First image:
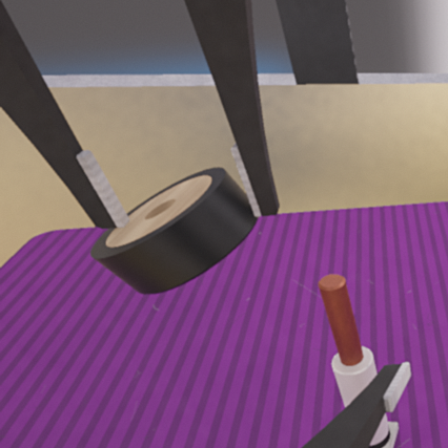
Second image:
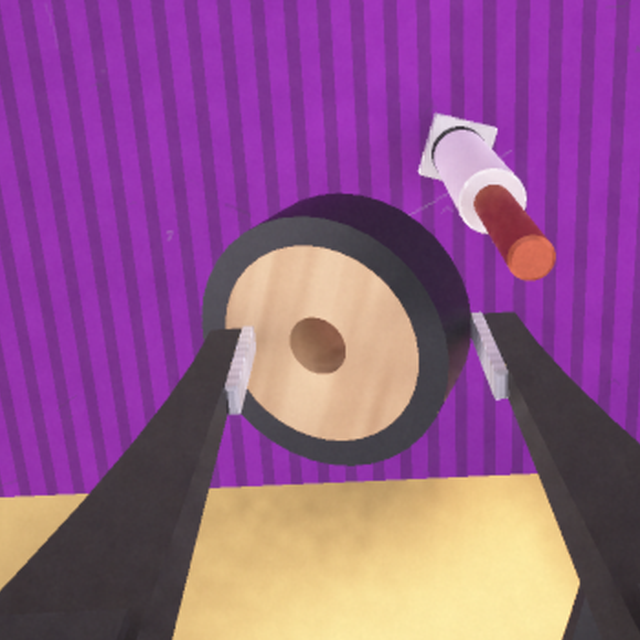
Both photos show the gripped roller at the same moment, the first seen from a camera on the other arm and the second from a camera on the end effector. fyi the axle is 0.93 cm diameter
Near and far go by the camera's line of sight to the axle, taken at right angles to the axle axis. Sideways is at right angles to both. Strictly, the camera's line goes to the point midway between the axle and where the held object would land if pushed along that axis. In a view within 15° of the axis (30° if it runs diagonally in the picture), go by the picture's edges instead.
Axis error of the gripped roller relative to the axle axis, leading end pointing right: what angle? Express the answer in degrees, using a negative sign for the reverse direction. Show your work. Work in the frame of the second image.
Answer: Leading end at (352, 310)
10 mm back along its center line: (329, 334)
If it were straight, that would be at (353, 335)
The difference has a component of 22.8 px left
At about 6.28 px/mm, that's 22.8 / 6.28 = 3.6 mm
Its back end leans asin(3.6 / 10) = 21° that way, so its leading end points right
Answer: 21
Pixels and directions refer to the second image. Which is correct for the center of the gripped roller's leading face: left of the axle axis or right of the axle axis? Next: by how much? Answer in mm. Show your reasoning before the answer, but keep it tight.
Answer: Leading end at (352, 310), axle at (532, 259)
Gap along the axis ≈ 18.3 mm
Pushed straight on, it lands at (351, 272)
Its miss has a component of 174.8 px left
Scale that way ≈ 5.28 px/mm
Offset = 174.8 / 5.28 = 33.1 mm
Answer: 33.1 mm left
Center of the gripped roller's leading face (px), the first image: (201, 247)
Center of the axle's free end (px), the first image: (331, 280)
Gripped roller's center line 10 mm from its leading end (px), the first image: (173, 221)
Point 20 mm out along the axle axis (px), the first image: (318, 231)
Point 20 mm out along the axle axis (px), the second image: (560, 300)
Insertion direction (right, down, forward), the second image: [0.01, -0.30, 0.96]
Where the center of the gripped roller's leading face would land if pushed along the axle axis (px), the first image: (223, 293)
